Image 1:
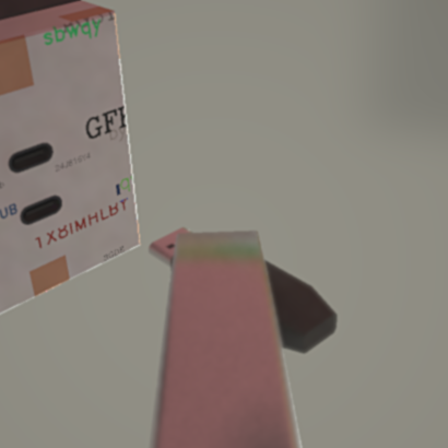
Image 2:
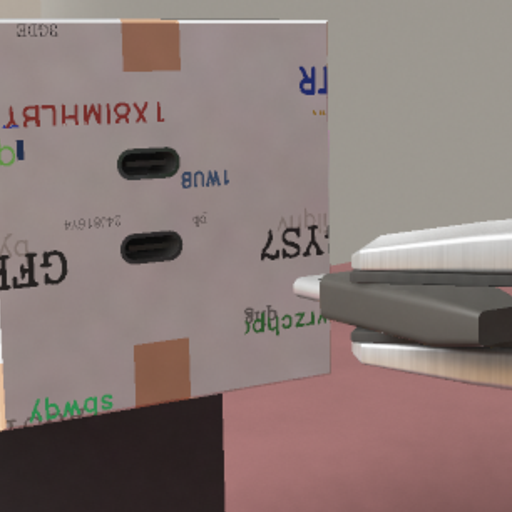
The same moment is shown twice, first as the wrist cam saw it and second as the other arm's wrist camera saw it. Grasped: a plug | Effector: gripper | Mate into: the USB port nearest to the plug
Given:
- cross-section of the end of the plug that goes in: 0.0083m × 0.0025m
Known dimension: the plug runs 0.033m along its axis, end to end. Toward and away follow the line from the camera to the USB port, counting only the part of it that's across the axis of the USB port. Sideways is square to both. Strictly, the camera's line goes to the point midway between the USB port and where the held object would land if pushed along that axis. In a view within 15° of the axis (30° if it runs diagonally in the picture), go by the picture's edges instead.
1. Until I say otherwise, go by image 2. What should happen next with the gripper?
It's lined up and straight, so guide it straight in.
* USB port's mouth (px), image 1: (31, 157)
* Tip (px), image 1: (167, 240)
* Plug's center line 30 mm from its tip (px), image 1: (303, 323)
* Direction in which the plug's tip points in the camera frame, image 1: [-0.68, -0.41, 0.61]
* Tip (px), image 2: (320, 284)
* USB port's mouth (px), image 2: (151, 247)
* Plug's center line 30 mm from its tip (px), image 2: (484, 320)
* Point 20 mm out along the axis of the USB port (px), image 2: (221, 262)
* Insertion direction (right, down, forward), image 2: [-0.57, -0.14, 0.81]
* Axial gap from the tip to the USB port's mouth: 43.6 mm
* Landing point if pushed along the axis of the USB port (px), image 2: (151, 247)
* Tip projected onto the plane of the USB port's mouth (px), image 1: (31, 157)
